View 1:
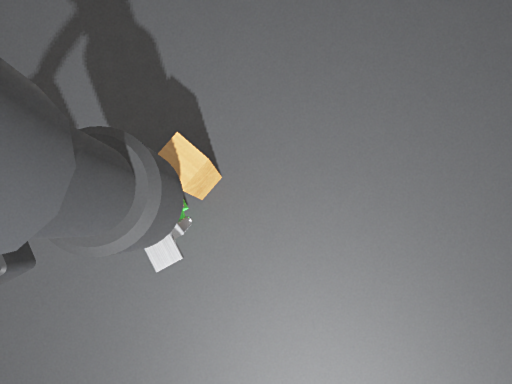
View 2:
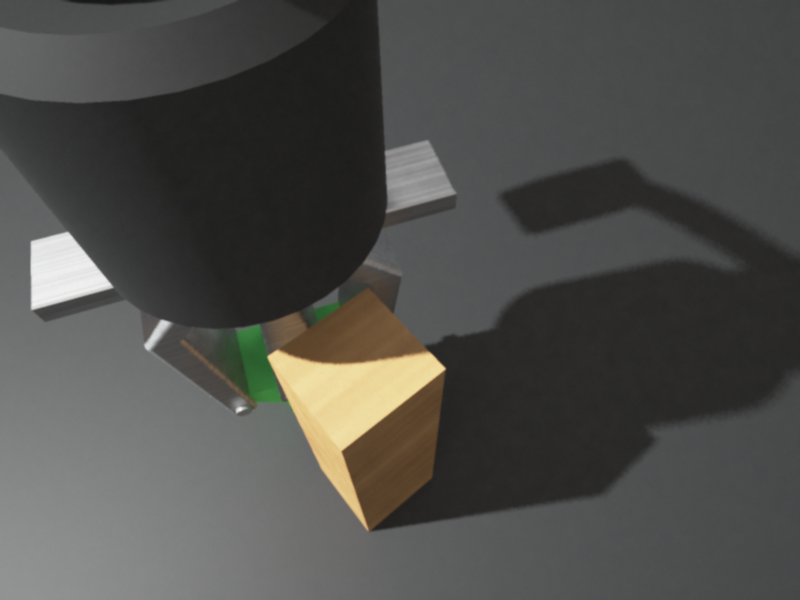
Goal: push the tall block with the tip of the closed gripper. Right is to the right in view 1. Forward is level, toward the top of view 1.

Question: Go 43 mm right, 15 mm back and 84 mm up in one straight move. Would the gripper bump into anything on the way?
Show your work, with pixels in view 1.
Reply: Path of the gripper's tip: (174, 208) to (209, 223)
Height above the table: 5 mm to 89 mm
After 1 mm, a finger hits the tall block at (167, 172).
Answer: Yes
